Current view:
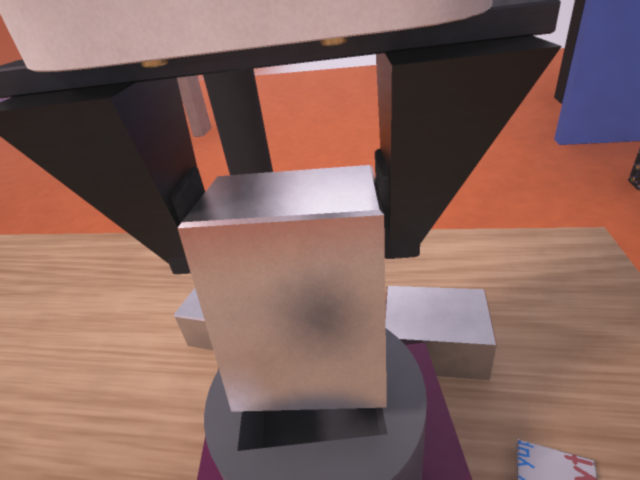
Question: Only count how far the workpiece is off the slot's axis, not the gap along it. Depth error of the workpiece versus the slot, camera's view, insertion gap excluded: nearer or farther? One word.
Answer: farther
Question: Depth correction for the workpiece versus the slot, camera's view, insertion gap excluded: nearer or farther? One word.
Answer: nearer
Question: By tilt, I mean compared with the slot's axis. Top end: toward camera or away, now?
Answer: away
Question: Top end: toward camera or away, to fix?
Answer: toward
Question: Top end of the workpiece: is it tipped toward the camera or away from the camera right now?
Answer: away
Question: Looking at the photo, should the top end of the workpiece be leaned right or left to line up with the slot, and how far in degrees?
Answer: Left, 2°
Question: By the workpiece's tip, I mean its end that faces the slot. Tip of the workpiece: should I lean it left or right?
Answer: Right.
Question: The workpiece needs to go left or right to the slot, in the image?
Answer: Left
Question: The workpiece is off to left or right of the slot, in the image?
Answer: Right
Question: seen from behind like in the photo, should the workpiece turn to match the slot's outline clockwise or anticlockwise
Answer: anticlockwise
